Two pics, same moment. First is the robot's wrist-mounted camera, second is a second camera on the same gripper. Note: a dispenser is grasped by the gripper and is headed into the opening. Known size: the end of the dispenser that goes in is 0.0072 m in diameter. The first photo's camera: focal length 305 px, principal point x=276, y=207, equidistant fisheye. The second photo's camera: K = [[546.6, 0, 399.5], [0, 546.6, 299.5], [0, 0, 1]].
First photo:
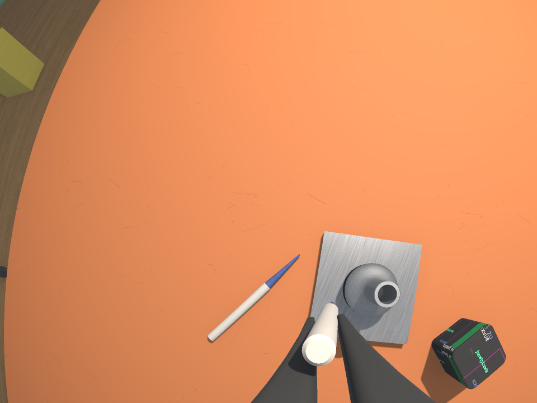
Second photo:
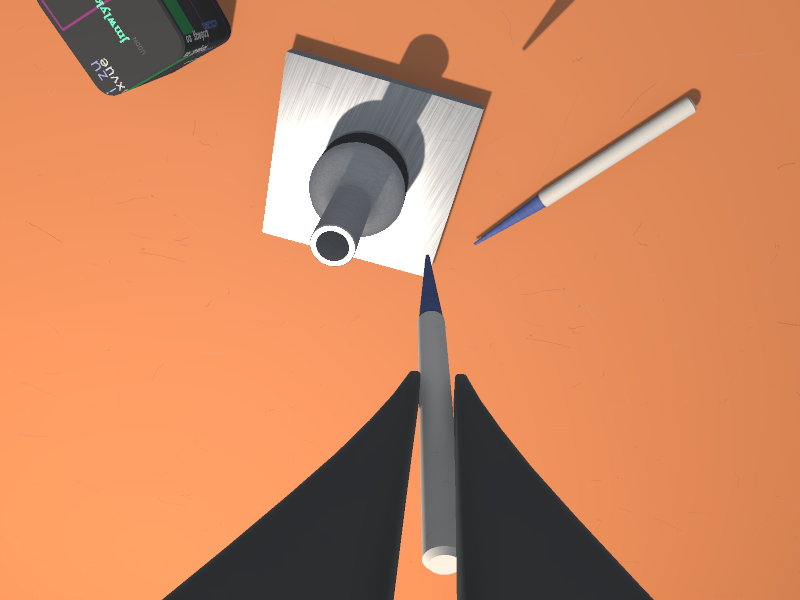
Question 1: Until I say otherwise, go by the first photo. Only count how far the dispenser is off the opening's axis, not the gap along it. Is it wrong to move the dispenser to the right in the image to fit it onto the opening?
No
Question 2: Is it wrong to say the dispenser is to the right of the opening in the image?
Yes
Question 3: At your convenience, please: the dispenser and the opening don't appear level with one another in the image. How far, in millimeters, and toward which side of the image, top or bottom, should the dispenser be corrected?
Toward the top, 3 mm
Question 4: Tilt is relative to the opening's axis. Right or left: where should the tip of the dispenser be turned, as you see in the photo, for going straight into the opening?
left
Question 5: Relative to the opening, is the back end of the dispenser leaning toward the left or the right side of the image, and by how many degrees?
Toward the left side, 4.5 degrees
